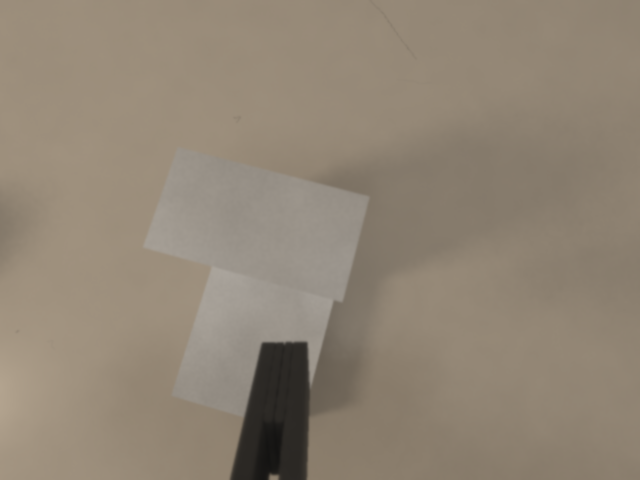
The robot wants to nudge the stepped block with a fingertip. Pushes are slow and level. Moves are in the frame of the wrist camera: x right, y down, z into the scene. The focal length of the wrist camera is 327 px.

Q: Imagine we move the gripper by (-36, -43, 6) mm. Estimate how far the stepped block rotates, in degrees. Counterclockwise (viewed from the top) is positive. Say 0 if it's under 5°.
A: -16

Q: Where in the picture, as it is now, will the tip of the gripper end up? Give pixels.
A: (160, 204)

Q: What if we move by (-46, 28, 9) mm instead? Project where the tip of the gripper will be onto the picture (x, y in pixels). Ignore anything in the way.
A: (131, 451)

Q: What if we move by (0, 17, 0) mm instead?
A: (286, 432)

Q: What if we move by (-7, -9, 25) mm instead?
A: (274, 312)

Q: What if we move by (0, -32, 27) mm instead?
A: (294, 245)

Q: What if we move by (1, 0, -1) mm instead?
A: (291, 366)

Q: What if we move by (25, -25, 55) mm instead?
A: (357, 259)
